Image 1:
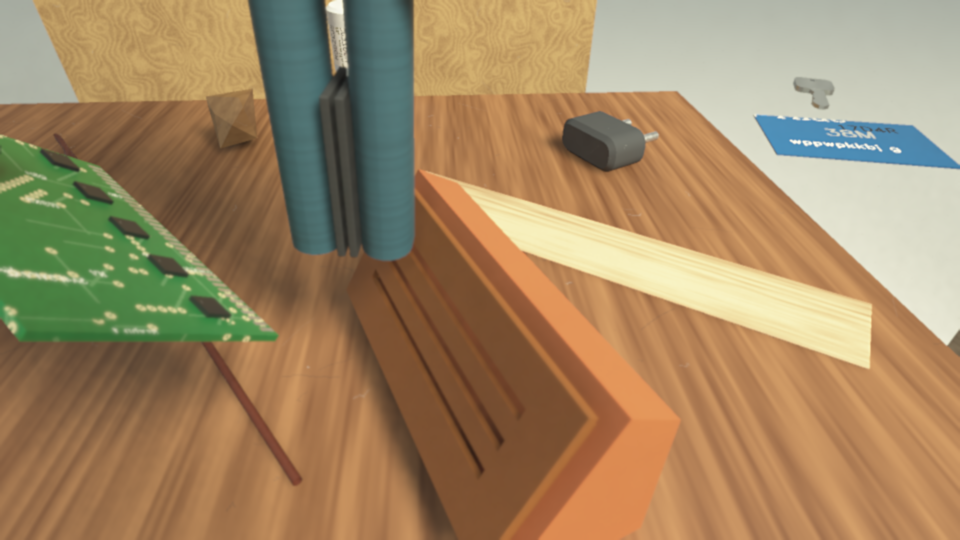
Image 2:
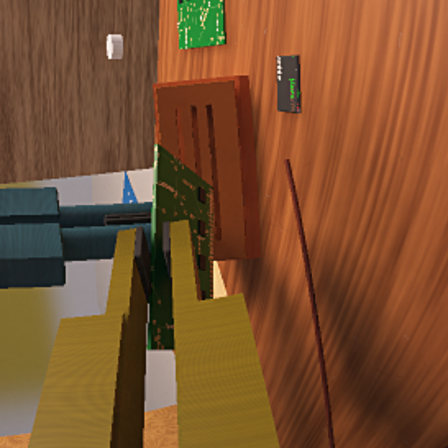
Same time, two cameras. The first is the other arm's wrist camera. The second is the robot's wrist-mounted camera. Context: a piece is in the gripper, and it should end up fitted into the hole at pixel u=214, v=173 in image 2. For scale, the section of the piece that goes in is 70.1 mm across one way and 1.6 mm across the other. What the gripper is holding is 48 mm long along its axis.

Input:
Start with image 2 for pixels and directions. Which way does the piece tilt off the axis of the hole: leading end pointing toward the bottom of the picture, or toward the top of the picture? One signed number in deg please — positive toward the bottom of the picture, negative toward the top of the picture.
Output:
27
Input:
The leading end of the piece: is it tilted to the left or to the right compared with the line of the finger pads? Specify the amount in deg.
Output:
21° right
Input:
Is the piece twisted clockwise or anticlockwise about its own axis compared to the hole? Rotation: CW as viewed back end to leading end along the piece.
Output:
anticlockwise
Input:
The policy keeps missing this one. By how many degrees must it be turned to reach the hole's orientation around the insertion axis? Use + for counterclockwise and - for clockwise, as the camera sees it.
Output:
-5°
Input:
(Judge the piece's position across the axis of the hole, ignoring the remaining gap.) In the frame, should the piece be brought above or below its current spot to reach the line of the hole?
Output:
Above
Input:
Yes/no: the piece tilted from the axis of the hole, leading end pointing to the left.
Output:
no
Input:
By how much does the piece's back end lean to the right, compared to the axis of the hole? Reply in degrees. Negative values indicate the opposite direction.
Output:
-19
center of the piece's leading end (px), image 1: (179, 246)
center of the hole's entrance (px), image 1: (417, 354)
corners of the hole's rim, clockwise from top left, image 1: (375, 269), (484, 469), (477, 479), (371, 277)
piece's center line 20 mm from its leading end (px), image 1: (94, 228)
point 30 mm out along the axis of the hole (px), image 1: (296, 342)
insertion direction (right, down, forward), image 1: [0.77, 0.18, 0.61]
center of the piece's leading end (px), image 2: (211, 265)
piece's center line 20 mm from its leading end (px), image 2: (191, 257)
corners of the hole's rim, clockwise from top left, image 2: (206, 105), (211, 104), (221, 239), (216, 239)
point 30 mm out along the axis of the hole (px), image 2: (208, 182)
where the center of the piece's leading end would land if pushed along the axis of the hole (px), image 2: (220, 234)
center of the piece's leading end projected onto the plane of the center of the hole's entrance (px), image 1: (375, 282)
